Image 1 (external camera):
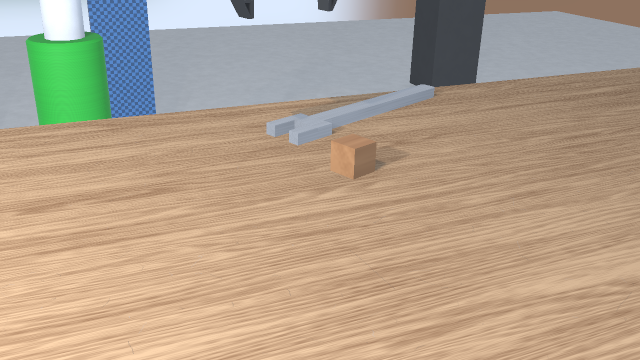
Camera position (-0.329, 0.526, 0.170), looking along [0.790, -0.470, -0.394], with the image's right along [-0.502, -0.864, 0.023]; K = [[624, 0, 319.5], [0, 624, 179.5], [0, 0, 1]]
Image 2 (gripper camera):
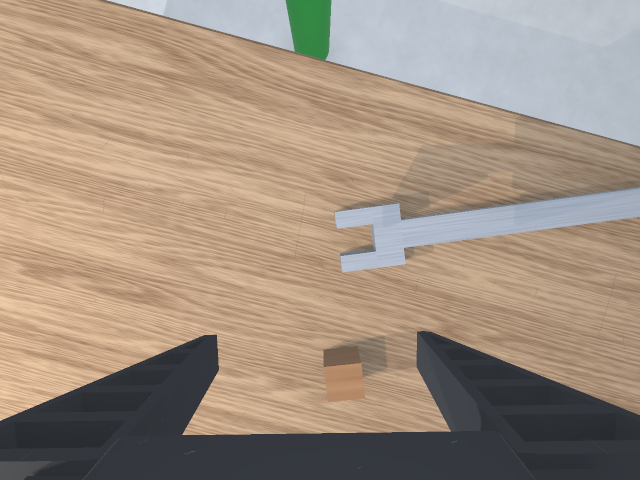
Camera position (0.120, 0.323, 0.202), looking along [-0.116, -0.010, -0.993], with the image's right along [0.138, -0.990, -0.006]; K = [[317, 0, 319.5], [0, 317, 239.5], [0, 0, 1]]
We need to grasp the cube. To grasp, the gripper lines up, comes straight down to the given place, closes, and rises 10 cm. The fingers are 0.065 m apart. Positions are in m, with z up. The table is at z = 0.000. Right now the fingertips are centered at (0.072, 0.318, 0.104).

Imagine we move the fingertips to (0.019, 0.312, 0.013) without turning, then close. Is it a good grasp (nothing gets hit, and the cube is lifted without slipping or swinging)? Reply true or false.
true
